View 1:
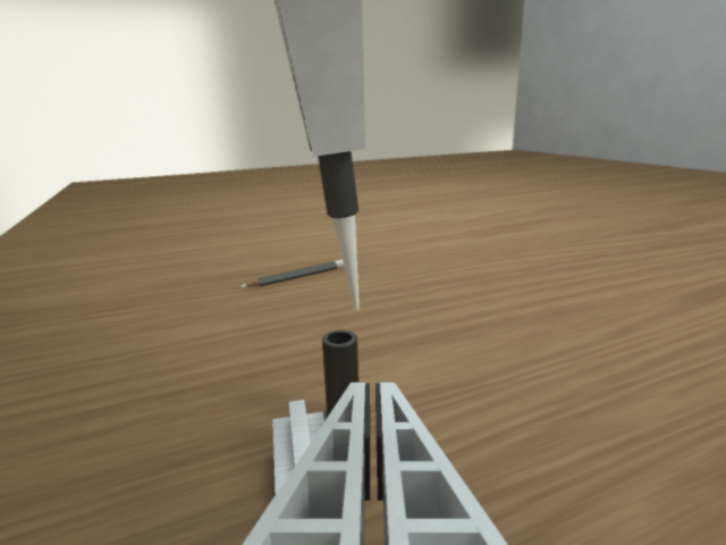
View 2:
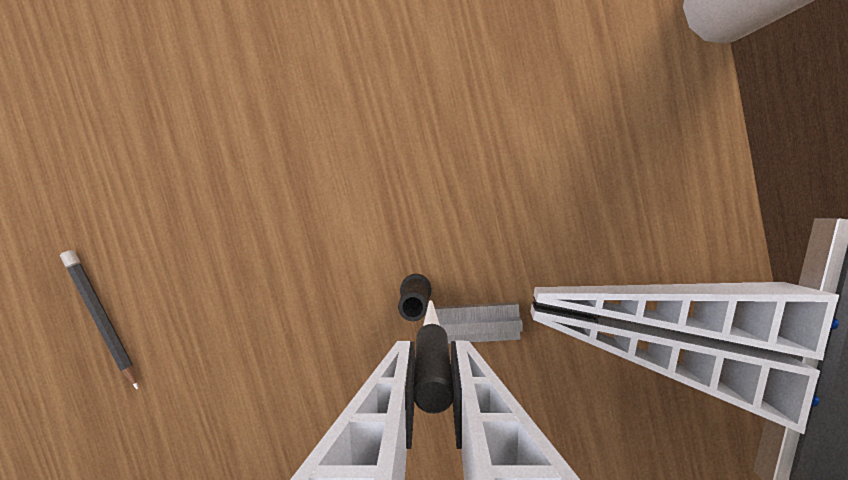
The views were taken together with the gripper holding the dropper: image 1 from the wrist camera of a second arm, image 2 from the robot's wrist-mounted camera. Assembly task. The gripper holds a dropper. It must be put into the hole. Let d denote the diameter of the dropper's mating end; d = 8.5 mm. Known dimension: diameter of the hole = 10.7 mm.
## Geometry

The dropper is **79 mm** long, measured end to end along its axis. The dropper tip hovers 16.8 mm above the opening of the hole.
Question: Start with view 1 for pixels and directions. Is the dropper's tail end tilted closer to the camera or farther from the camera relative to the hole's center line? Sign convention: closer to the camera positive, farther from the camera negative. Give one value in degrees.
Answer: 1
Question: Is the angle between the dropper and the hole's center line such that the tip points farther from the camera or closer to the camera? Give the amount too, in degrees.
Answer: farther, 1 deg
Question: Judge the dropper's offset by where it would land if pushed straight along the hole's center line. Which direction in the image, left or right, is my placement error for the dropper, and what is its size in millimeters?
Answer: Right, 8 mm
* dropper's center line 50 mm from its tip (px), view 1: (338, 183)
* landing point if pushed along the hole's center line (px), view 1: (358, 346)
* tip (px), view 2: (430, 302)
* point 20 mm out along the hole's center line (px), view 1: (337, 294)
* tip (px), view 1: (357, 309)
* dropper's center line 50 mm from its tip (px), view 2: (432, 350)
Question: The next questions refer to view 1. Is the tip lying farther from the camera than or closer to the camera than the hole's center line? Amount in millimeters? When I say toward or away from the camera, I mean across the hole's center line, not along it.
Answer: closer, 9 mm
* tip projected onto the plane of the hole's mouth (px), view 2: (430, 294)
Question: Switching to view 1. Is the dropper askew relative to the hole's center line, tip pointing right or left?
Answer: right
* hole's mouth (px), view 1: (339, 337)
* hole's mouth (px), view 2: (412, 307)
